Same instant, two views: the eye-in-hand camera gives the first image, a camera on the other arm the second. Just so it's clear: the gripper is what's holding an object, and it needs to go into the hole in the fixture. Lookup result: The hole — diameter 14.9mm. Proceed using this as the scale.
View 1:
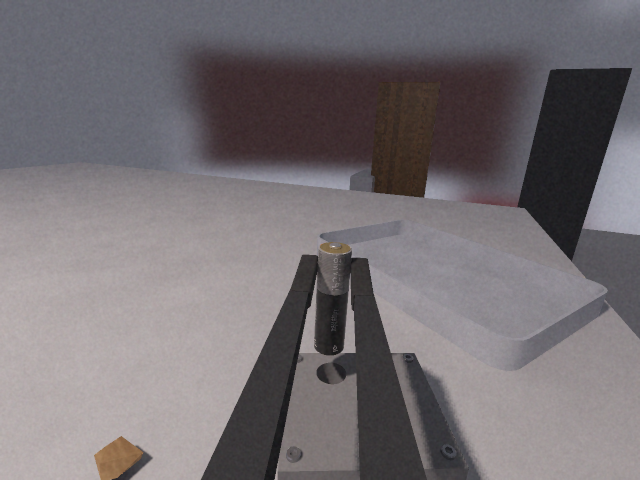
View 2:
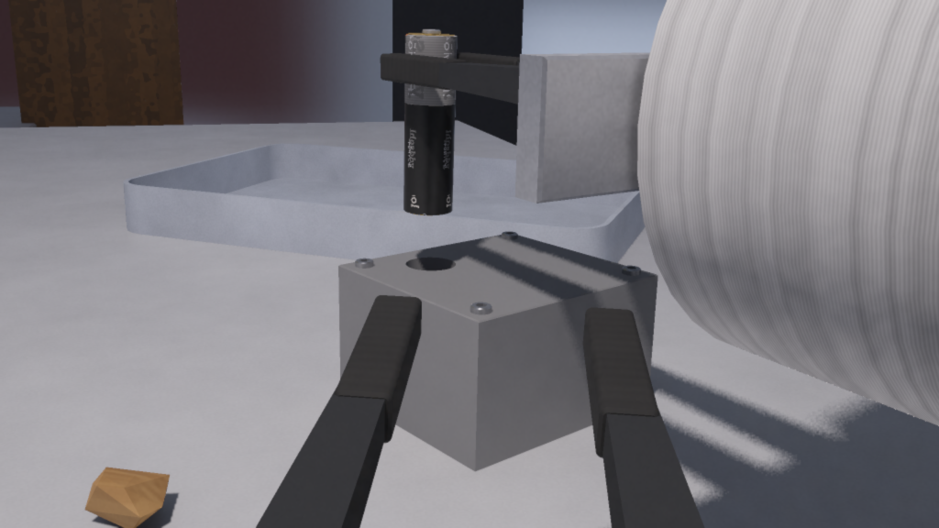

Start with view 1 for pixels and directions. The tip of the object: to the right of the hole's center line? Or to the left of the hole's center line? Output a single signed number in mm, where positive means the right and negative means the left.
-2
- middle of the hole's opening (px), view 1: (331,373)
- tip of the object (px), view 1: (328,346)
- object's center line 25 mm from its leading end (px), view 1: (331,299)
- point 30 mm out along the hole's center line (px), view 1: (334,320)
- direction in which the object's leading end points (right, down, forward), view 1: [-0.05, 0.94, 0.34]
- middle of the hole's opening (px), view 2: (430,263)
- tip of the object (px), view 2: (427,210)
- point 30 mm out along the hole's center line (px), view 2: (431,164)
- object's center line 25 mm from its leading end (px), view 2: (429,124)
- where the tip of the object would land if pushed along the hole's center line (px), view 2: (427,265)
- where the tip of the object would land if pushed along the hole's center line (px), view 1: (327,374)
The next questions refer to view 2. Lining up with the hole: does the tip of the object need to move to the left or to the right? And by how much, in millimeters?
1 mm right
